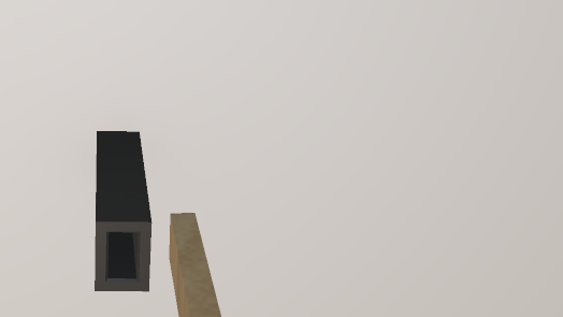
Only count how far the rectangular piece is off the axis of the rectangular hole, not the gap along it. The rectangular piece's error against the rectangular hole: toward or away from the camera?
Toward
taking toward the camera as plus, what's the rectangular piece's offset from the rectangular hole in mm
+7.1 mm
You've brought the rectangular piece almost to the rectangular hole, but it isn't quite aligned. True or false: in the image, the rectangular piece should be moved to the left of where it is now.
True
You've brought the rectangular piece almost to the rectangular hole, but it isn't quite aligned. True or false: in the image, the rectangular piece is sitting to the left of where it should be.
False
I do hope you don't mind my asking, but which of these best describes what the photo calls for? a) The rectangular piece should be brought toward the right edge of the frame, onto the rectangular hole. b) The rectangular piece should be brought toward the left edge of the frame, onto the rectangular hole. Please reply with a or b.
b
